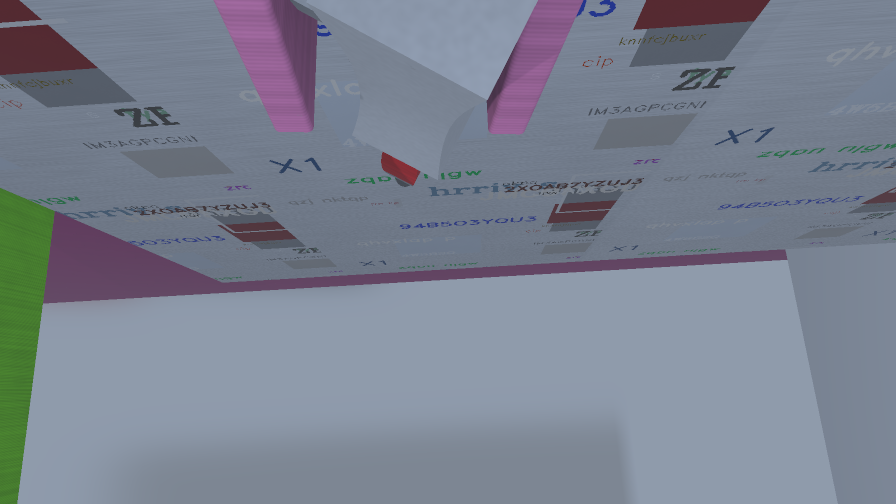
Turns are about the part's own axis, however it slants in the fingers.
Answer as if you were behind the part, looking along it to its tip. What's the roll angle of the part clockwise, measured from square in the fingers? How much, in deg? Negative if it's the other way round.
27
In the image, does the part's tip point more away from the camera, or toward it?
Away
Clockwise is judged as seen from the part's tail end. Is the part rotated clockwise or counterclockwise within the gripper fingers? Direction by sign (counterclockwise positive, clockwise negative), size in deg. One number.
-27
